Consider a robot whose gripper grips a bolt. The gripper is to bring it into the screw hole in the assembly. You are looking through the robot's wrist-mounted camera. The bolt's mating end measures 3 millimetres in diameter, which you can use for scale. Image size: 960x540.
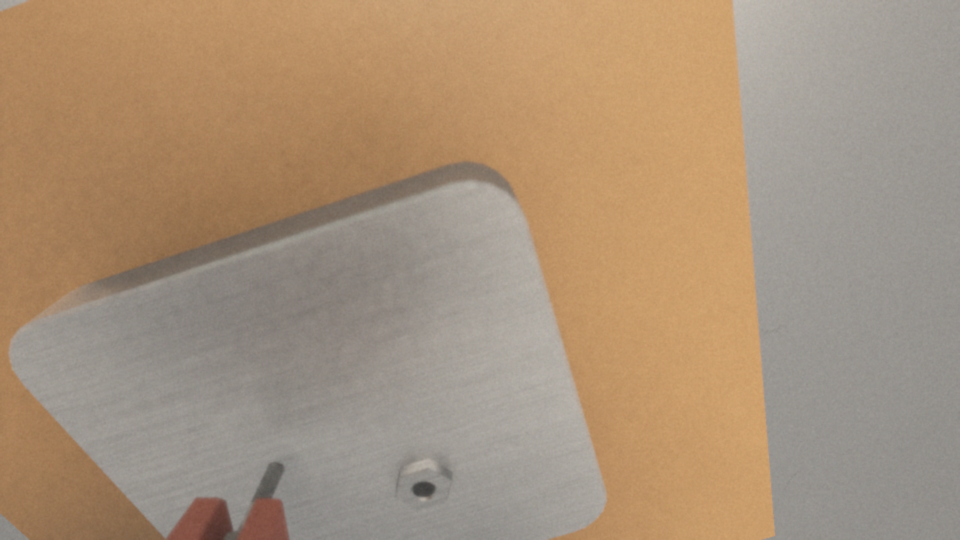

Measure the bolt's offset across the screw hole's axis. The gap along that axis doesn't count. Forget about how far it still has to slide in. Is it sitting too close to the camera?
Yes

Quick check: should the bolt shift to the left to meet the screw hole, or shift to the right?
It should shift to the right.

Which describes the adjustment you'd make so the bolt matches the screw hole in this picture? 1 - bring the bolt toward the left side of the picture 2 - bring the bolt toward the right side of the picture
2

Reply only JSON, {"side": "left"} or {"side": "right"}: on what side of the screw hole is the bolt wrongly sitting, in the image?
{"side": "left"}

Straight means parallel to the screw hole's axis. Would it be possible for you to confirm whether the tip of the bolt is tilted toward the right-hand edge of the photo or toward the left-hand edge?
It is tilted toward the right-hand edge.
